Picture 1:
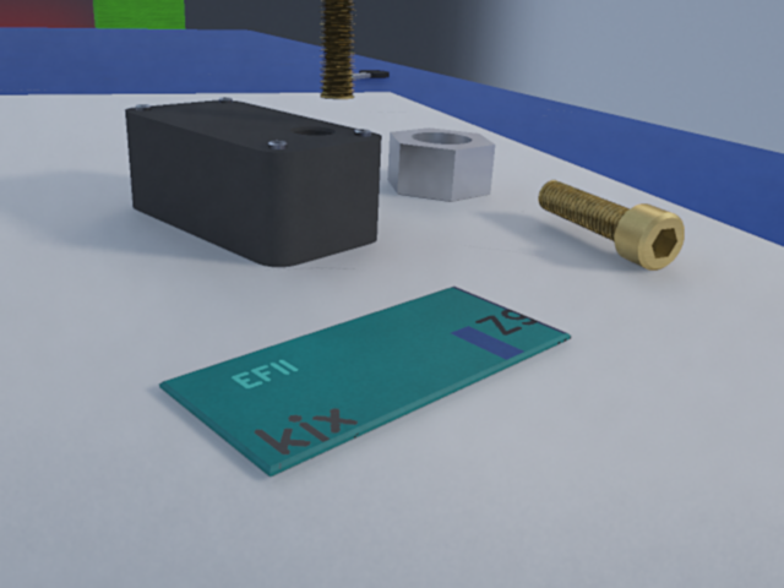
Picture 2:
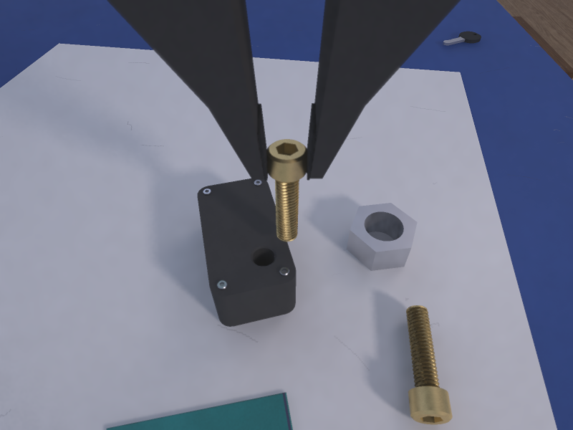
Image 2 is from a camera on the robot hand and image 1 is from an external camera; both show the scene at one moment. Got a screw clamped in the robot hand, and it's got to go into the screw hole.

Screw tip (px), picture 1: [337, 98]
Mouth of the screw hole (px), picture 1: [313, 130]
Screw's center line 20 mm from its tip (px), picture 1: [337, 20]
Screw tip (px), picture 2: [287, 234]
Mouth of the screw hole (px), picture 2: [263, 256]
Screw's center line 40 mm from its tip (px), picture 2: [287, 164]
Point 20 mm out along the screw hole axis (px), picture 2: [261, 227]
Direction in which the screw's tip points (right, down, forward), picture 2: [0.00, 0.72, 0.70]
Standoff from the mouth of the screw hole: 7 mm
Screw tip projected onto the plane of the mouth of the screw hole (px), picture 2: [287, 243]
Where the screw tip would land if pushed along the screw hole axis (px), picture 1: [336, 123]
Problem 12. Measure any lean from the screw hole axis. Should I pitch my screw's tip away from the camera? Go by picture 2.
Yes.
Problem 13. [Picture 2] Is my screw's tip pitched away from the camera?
No.
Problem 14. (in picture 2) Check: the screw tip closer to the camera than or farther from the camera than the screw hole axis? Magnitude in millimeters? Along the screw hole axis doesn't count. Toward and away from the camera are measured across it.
Farther, 6 mm
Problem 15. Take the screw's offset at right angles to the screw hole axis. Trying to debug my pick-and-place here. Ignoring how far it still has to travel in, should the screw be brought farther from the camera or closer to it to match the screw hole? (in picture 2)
Closer
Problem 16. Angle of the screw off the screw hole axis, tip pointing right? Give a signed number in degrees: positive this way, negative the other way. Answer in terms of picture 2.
-1
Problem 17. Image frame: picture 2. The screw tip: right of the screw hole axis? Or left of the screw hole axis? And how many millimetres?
Right, 11 mm
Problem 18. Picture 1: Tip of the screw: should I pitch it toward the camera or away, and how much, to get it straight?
Away, 3°
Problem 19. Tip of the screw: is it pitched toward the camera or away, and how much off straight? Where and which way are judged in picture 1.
Toward, 3°
